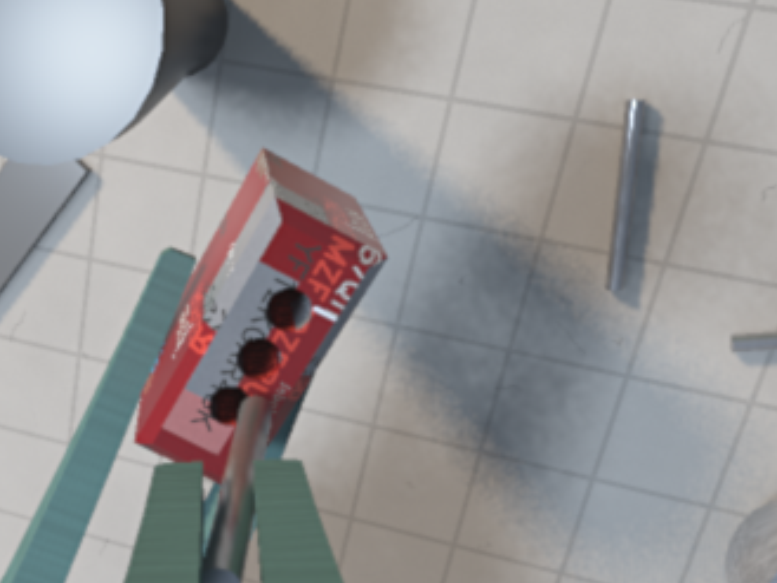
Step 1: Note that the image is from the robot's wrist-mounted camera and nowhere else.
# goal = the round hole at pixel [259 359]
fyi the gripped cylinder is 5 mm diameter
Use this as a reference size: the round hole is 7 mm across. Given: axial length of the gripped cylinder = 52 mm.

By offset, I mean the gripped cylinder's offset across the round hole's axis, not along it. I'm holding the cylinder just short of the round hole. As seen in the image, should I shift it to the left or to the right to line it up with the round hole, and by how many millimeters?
To the right, 1.3 mm

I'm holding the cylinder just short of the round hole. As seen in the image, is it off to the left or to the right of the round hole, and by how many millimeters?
To the left, 1.3 mm

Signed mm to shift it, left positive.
-1.3 mm

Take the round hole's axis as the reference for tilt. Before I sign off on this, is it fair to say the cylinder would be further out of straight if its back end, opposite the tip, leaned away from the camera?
No

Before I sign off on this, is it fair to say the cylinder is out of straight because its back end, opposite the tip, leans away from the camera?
No

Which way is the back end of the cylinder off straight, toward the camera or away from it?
Toward the camera, by 2°.

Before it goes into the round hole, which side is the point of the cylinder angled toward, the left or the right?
It's angled toward the right.

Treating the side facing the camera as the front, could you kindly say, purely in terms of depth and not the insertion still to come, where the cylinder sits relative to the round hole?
Behind it

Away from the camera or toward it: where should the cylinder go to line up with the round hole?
Toward it
